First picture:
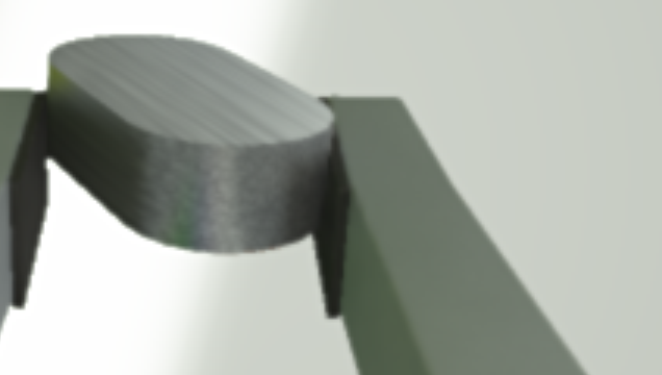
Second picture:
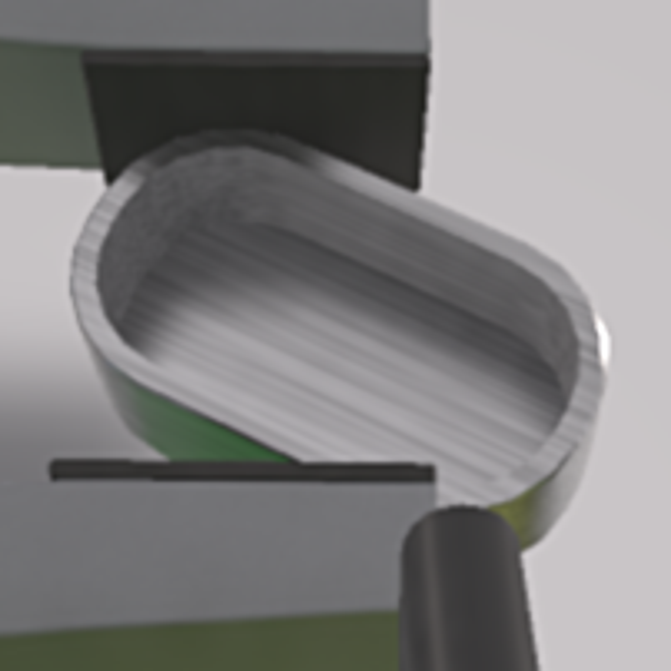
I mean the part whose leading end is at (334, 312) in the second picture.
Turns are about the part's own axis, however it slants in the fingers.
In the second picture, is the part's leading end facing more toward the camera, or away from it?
toward
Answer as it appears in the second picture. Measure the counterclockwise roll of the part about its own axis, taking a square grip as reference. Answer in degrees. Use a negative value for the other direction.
-28
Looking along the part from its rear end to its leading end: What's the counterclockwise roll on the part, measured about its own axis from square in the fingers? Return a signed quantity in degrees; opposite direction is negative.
28
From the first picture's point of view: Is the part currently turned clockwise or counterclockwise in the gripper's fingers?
counterclockwise
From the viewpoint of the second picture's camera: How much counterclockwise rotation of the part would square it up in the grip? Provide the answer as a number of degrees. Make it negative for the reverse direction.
28
